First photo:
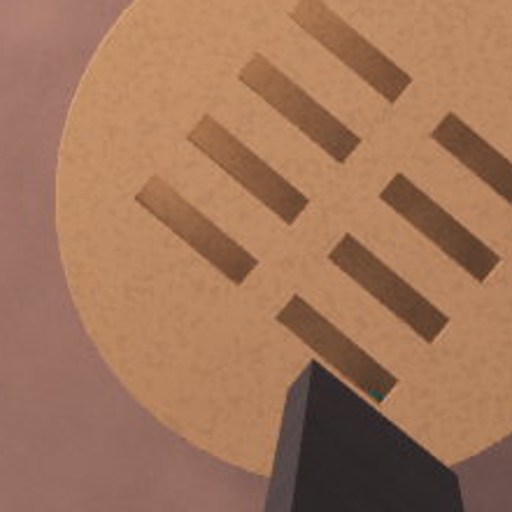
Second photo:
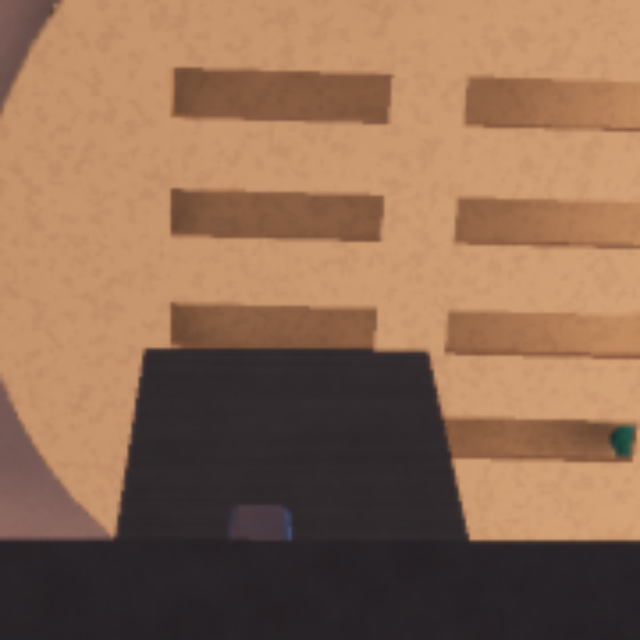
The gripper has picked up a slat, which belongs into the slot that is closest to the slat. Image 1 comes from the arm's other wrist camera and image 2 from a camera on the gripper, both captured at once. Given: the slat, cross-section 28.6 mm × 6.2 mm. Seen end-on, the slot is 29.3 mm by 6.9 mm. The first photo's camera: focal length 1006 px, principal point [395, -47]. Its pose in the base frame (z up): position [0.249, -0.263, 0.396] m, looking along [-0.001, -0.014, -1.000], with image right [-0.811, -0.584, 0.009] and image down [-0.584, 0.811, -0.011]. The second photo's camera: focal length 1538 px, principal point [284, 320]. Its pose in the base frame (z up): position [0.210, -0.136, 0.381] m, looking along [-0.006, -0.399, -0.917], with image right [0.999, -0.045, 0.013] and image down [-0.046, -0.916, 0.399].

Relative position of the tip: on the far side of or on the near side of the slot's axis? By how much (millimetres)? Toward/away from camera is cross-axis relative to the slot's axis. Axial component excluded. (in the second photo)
4 mm to the near side

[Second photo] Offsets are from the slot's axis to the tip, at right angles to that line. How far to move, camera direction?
4 mm away from the camera.

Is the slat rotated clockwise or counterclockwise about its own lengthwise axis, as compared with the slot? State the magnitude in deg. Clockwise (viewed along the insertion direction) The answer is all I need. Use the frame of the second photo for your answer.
1 degree counterclockwise

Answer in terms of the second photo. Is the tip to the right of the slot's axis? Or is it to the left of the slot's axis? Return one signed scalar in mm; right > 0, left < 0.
1

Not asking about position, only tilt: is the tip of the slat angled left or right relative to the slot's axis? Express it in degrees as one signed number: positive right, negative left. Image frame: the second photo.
0

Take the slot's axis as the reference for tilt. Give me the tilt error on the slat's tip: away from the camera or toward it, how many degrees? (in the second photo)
Toward the camera, 2°

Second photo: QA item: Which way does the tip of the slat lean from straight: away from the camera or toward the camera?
The tip leans 2° toward the camera.
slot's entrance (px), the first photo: [389, 289]
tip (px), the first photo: [372, 431]
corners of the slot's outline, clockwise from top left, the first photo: [347, 232], [452, 321], [431, 346], [326, 257]
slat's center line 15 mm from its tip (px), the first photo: [373, 478]
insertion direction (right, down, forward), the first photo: [-0.01, 0.01, 1.00]
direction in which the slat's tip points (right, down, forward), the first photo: [-0.03, 0.04, 1.00]
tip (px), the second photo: [286, 375]
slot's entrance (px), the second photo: [277, 215]
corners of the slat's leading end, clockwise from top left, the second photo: [143, 347], [428, 348], [425, 402], [145, 401]
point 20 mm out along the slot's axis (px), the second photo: [278, 269]
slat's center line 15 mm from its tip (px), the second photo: [288, 450]
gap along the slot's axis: 59 mm
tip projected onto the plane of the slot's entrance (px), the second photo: [280, 188]
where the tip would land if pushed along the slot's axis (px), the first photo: [376, 302]

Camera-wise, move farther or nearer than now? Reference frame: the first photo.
Nearer

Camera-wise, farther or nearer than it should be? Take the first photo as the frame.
Farther
